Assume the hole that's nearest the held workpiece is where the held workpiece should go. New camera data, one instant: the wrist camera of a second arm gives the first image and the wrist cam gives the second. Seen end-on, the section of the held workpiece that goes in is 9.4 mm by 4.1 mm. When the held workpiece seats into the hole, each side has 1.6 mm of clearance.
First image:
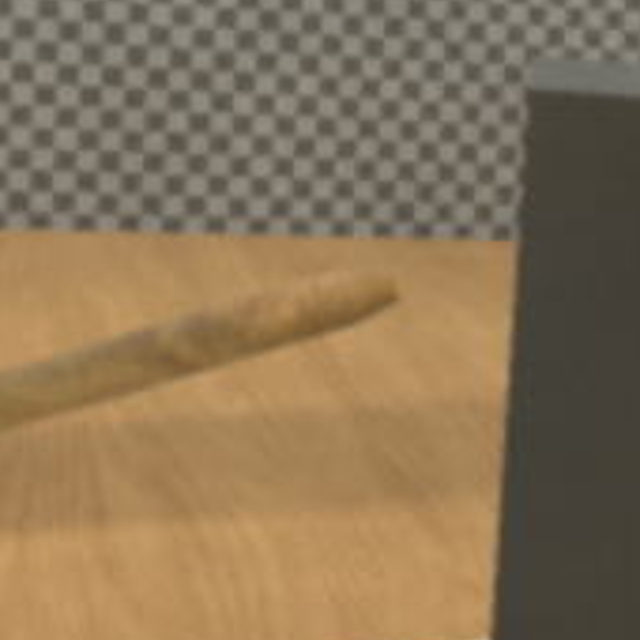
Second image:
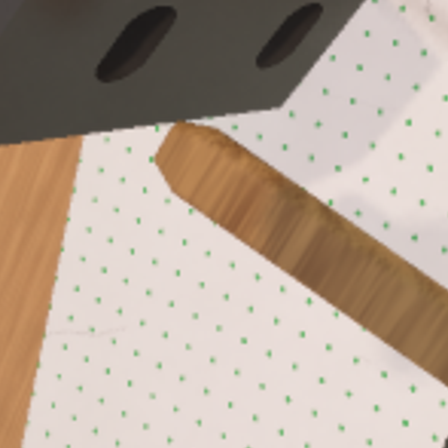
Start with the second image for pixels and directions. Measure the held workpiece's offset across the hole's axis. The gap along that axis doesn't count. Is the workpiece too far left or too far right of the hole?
left
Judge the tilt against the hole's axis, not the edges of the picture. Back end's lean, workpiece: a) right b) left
a
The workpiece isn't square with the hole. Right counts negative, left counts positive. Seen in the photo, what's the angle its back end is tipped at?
-18°
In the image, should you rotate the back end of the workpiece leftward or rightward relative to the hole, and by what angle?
Leftward, 18°
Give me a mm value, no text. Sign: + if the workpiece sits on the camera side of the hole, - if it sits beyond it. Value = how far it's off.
-3.5
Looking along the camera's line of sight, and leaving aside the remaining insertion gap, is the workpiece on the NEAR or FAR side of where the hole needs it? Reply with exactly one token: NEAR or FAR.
FAR
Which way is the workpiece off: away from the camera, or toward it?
away
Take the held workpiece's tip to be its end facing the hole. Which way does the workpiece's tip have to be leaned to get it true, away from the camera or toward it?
Away
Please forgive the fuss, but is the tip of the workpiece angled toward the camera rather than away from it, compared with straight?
Yes
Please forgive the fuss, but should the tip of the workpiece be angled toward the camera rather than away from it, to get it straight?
No
